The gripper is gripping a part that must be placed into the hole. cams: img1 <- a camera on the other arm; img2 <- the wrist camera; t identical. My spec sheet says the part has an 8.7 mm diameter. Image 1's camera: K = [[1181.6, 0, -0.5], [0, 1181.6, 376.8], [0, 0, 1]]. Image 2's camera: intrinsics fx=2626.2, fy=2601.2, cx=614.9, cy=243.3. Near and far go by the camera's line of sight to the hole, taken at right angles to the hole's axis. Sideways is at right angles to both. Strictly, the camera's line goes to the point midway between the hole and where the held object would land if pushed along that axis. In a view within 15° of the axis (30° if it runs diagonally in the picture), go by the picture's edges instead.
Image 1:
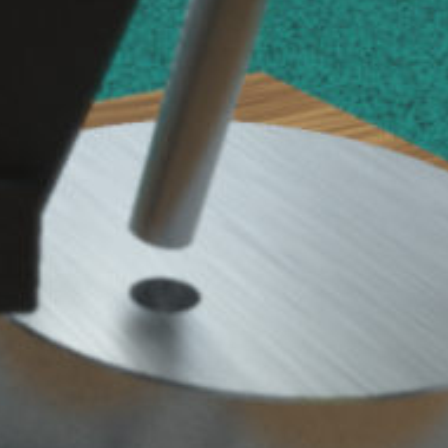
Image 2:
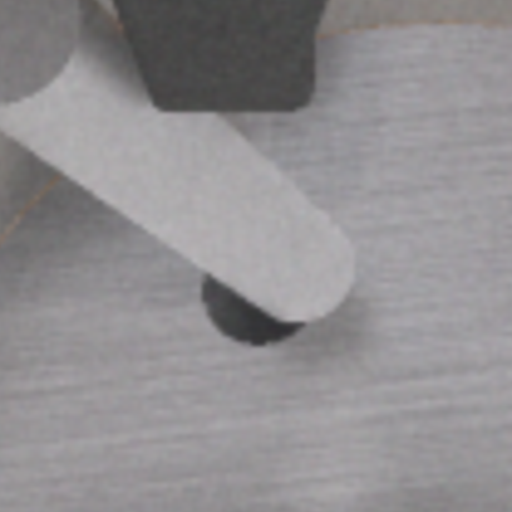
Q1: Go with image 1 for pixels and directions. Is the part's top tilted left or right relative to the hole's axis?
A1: right

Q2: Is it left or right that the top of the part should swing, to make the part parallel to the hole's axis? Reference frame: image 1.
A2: left

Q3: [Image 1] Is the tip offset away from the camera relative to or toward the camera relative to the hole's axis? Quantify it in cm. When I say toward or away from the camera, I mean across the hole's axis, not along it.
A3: away, 0.37 cm

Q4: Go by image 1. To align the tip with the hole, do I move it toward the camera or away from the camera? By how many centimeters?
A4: toward, 0.37 cm
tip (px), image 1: (160, 232)
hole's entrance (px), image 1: (164, 294)
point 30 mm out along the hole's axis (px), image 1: (190, 68)
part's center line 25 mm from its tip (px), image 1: (214, 46)
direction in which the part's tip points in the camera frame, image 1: [-0.18, 0.79, 0.58]
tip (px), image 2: (299, 267)
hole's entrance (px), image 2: (260, 289)
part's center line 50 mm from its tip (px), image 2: (117, 120)
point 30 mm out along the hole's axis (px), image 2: (202, 160)
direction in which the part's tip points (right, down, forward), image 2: [0.10, 0.18, 0.98]
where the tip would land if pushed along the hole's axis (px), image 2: (310, 294)
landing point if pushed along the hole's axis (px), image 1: (155, 279)

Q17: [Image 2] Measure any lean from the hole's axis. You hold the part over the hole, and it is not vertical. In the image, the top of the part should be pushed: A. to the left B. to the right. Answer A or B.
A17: B

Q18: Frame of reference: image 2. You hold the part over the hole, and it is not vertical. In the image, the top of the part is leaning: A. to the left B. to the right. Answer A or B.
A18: A

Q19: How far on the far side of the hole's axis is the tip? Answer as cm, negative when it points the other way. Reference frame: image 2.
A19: -0.20

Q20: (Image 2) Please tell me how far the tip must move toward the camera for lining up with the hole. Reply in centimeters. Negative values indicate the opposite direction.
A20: -0.20
